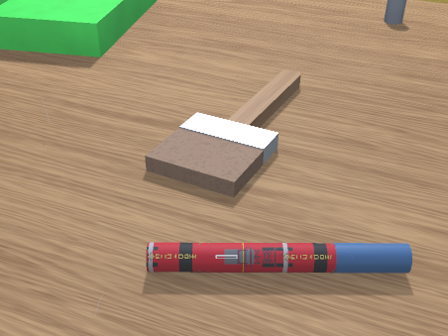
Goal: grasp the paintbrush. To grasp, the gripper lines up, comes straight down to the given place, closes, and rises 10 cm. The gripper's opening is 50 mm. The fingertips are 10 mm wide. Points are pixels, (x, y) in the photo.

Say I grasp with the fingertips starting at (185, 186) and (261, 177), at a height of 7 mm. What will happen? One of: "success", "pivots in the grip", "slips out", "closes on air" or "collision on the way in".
slips out
